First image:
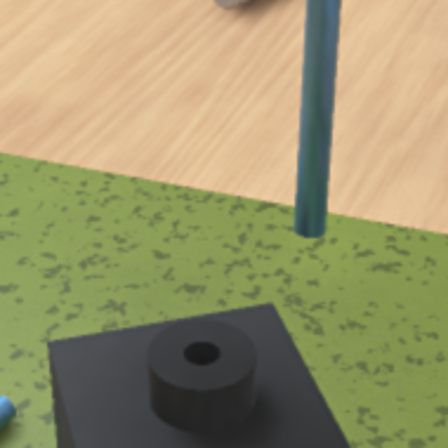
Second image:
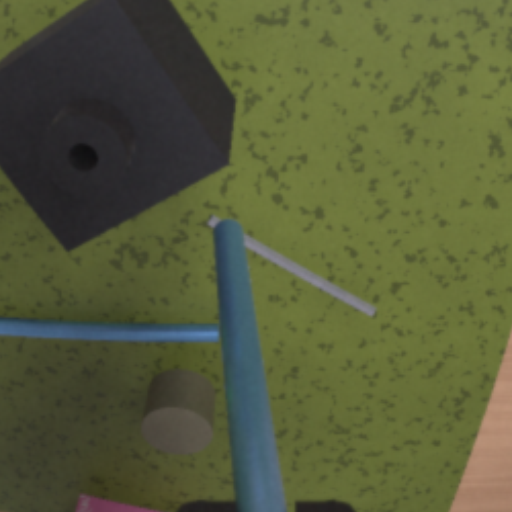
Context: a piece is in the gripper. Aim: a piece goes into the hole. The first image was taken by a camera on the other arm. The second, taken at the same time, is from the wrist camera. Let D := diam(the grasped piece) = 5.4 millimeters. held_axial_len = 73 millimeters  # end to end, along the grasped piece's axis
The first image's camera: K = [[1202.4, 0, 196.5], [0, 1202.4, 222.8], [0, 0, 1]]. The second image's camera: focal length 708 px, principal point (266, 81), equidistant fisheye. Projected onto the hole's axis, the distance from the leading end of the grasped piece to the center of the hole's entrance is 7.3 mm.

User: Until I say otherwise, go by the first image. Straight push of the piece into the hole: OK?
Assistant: No. Tilt the piece's tail end 6 degrees toward the viewer, pivoting on its tip. Move the piece 16.6 mm to the left and 24.0 mm toward the viewer. Then slide it straight in.
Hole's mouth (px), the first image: (202, 353)
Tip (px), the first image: (309, 230)
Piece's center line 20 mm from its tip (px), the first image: (316, 119)
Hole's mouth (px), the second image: (83, 157)
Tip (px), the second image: (227, 232)
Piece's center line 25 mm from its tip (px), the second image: (237, 316)
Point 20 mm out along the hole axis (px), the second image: (54, 210)
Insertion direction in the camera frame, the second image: [0.00, -0.33, 0.94]
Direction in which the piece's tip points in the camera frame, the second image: [-0.10, -0.31, 0.94]
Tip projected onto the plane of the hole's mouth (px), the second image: (229, 212)
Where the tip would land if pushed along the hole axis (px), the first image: (307, 266)
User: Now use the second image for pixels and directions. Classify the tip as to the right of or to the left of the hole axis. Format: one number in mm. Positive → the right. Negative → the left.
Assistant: 29.1
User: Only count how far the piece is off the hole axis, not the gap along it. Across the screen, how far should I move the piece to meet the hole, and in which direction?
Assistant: 29.1 mm to the left
